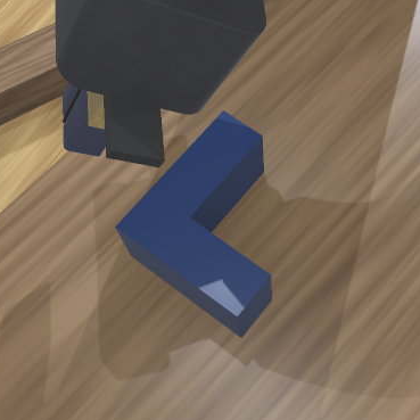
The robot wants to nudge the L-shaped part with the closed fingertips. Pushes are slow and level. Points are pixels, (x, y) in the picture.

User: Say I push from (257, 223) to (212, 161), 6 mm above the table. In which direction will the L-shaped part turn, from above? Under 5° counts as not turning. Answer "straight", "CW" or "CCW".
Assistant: CCW
